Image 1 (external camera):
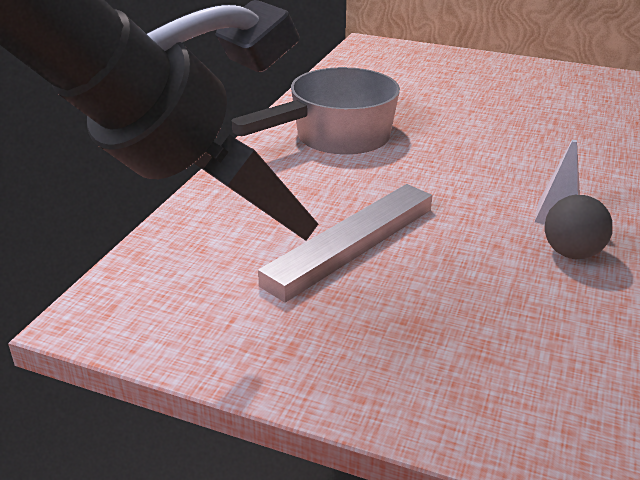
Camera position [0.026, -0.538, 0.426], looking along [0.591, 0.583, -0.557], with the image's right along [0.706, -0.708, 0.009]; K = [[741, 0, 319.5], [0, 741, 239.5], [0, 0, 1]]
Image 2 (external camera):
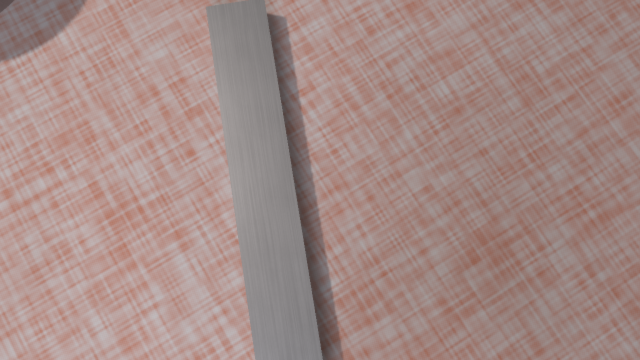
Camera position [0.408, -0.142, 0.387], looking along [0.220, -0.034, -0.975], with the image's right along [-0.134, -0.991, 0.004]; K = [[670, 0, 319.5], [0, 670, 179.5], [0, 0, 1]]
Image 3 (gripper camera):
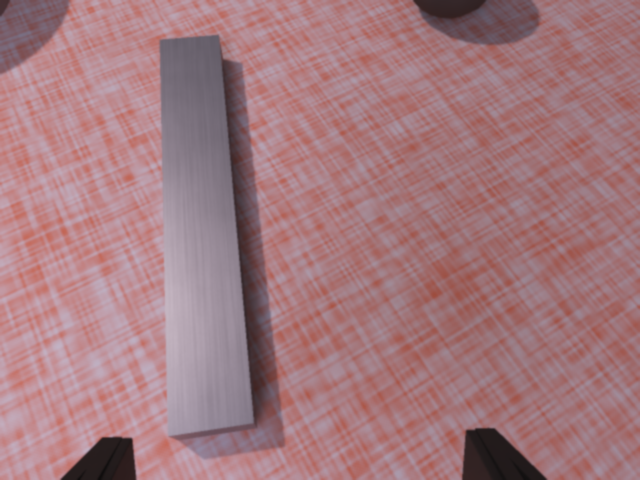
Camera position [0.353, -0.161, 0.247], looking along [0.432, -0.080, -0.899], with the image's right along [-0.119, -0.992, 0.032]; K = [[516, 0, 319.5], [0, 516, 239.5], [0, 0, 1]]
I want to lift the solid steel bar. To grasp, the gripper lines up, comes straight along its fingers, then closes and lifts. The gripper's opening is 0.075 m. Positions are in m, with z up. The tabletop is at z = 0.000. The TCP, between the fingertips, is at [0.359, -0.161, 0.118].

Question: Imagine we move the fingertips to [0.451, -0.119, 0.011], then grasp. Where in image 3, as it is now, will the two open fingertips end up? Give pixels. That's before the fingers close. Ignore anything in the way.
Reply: [117, 282] and [273, 280]

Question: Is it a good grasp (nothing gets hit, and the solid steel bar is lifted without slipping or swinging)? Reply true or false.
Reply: false
